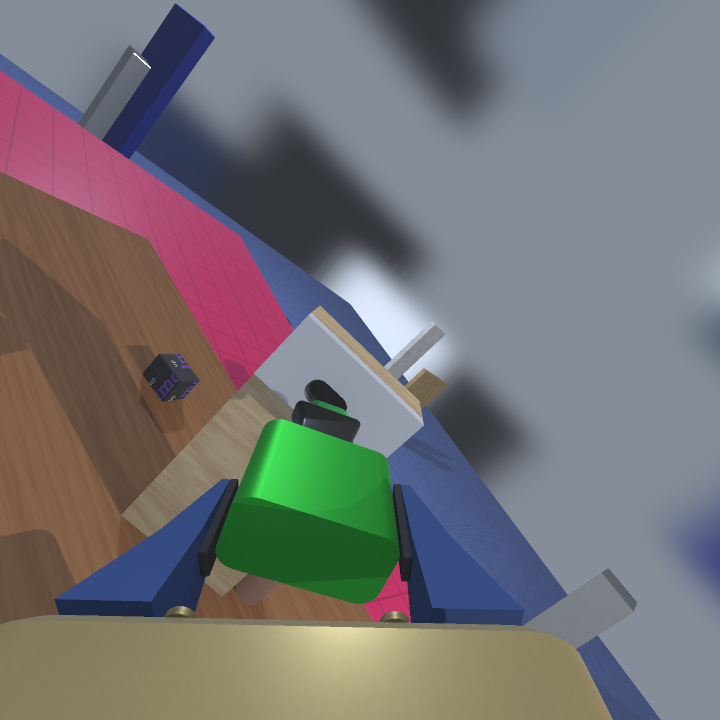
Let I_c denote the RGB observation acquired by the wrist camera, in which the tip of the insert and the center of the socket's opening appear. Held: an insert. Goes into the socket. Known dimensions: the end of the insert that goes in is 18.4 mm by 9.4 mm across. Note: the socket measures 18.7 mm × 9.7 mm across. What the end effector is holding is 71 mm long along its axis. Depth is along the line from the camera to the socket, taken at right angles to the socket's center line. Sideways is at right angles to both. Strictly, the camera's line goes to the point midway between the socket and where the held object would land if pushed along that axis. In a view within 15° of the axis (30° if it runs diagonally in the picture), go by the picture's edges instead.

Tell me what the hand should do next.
Tilt the insert's tail end 6.4° to the left and 3.4° nearer to the camera, pivoting on its tip. Roll it 21.7° clockwise, as seen from its tail end. Move the insert 2.7 mm to the left and 1.0 mm nearer to the camera. Then slide it straight in.

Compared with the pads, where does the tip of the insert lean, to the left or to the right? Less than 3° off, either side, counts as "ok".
ok

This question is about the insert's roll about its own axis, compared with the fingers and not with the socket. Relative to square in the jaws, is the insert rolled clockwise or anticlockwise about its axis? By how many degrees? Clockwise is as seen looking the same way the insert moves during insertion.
19.5° clockwise

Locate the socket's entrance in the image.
[325, 399]

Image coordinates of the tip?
[326, 413]

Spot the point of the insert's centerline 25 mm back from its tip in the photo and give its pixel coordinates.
[322, 447]

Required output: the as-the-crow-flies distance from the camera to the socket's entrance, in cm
17.8 cm

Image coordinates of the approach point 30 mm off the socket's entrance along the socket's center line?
[313, 429]

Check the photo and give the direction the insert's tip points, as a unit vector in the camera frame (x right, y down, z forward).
[-0.01, -0.35, 0.94]

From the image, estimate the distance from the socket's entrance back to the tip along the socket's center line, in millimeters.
10.8

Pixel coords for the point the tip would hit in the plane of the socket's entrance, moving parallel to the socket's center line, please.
[330, 404]
